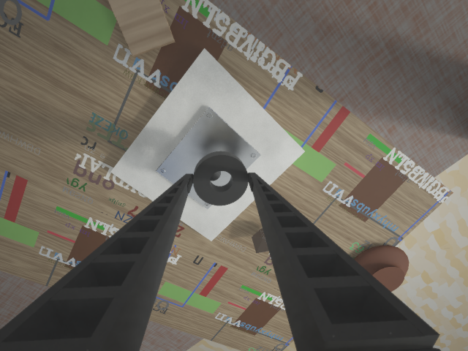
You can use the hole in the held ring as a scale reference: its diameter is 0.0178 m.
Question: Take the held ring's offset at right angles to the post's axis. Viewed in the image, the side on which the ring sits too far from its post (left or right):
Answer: Right
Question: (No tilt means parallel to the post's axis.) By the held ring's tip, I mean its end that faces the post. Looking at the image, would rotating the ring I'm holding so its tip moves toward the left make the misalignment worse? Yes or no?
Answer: Yes
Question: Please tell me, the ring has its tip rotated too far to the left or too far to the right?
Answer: Too far to the left.
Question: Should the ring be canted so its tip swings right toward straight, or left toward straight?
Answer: Right
